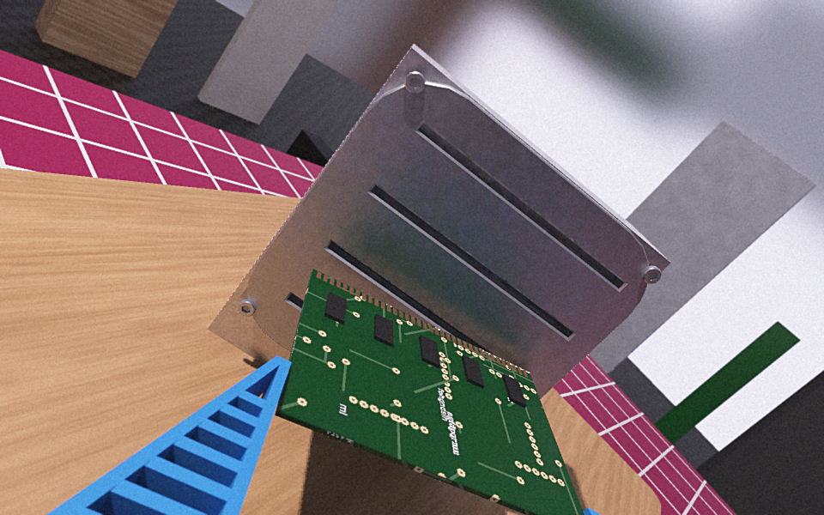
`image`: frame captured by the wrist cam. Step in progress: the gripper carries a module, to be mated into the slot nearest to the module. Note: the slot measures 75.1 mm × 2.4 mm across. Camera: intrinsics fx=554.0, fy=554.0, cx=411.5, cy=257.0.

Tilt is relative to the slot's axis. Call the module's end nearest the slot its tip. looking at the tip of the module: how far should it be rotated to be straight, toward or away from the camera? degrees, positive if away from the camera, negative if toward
+3°

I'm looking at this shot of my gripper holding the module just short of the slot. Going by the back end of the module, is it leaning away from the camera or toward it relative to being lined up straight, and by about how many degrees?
Away from the camera, 3°

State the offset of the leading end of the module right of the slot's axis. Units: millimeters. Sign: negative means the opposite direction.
-1.5

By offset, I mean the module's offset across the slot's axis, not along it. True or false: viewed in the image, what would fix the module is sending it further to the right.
True

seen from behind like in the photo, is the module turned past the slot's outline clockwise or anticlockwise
anticlockwise

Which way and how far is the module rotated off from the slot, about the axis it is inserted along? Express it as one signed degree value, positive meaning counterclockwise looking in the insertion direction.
+7°

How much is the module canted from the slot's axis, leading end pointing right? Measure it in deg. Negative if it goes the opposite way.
-4

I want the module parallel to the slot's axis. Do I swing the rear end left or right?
left

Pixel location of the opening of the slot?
(431, 316)

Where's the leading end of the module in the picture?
(426, 325)

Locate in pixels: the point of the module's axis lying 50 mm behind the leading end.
(443, 452)

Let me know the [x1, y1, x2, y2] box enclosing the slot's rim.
[329, 243, 524, 382]

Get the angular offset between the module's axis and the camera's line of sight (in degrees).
33 degrees

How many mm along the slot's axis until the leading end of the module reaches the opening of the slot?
4.6 mm

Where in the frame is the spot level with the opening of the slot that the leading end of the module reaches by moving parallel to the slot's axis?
(426, 317)

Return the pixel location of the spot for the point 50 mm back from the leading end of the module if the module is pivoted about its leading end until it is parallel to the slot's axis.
(426, 443)
